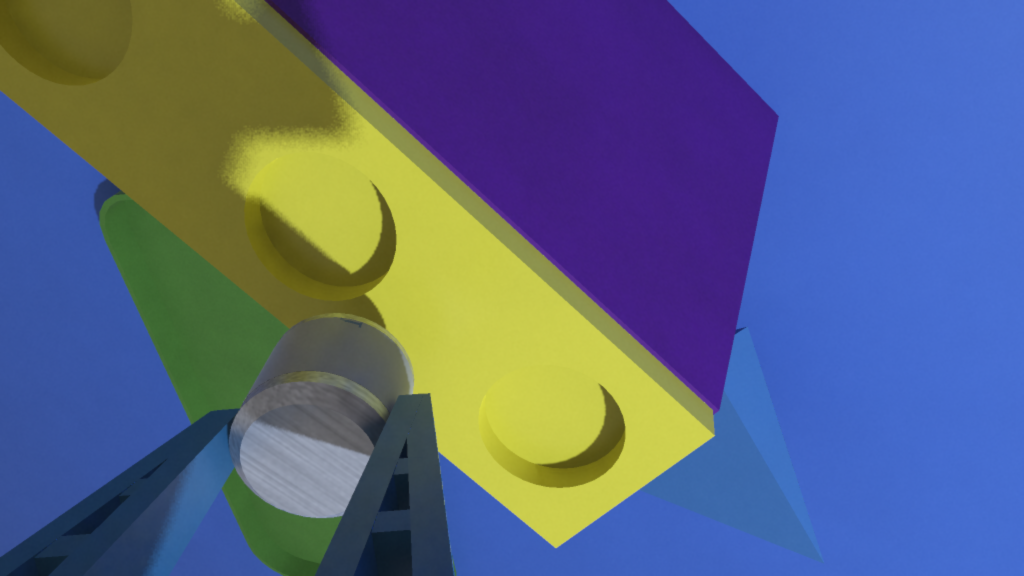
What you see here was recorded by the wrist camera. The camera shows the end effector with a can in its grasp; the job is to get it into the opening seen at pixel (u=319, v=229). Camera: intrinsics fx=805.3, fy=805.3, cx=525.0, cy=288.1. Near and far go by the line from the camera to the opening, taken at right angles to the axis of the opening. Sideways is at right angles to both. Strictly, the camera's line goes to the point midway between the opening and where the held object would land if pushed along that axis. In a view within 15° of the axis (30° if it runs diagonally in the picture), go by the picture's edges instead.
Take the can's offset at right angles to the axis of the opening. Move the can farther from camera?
No

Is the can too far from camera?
Yes

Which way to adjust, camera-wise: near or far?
Near.

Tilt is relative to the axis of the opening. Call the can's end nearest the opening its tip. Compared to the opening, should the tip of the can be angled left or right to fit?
Right.

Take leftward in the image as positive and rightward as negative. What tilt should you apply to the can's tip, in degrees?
-7°

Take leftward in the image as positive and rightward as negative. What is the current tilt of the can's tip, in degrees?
7°

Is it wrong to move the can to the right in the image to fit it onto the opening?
Yes

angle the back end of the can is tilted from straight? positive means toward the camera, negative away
+7°
